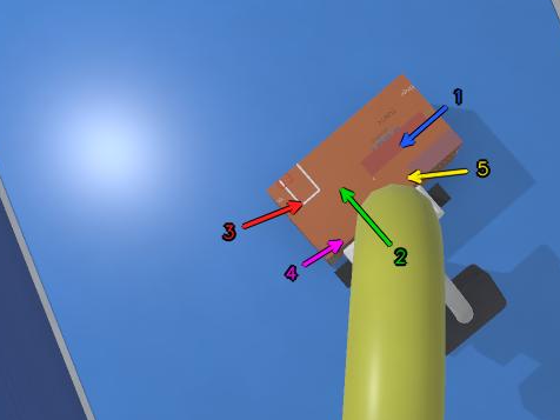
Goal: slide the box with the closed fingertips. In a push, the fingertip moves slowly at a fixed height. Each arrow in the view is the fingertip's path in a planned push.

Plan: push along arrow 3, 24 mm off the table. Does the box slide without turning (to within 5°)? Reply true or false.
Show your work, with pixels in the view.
The push goes from (244, 226) to (299, 204).
In the view, it goes mostly right.
The center of mass is at (364, 174).
The push's line passes through the center of mass.
Pushing right, through the center of mass, slides it with almost no turn.
Answer: true
